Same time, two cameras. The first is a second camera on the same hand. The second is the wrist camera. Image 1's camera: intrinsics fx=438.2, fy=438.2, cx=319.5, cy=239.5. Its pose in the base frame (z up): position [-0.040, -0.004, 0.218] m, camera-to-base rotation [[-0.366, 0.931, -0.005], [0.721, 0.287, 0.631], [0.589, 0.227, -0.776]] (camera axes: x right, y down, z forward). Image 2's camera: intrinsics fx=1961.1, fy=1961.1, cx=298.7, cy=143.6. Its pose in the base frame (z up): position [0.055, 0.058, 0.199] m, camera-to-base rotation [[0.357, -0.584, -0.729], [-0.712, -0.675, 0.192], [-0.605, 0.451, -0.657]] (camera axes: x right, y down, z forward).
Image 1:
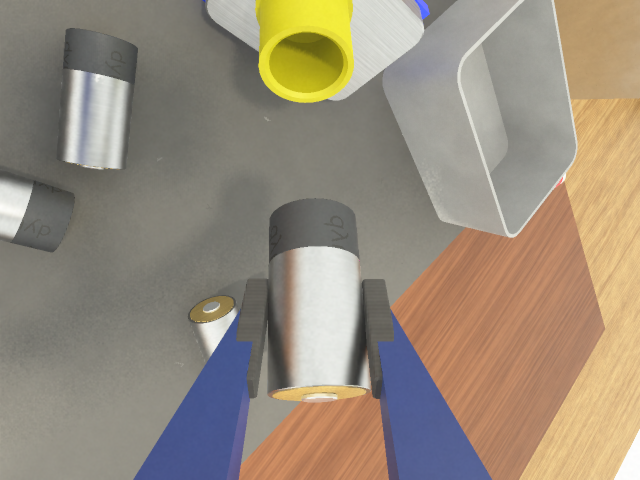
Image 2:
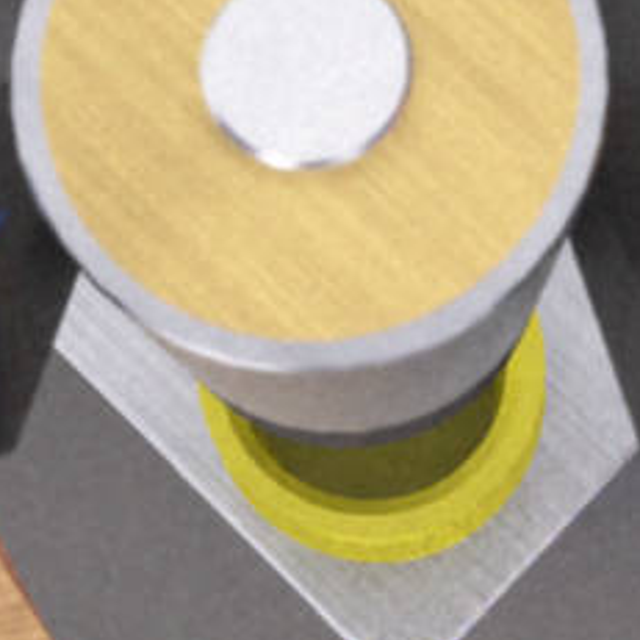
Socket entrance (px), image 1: (306, 67)
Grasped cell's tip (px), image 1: (312, 220)
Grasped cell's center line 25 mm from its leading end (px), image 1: (315, 299)
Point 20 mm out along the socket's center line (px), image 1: (308, 108)
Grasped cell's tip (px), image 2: (347, 256)
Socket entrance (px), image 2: (369, 360)
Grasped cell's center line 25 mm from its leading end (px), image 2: (331, 184)
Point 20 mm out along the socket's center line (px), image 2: (364, 336)
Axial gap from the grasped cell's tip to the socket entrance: 64.4 mm
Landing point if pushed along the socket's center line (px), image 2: (369, 358)
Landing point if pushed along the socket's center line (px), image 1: (306, 68)
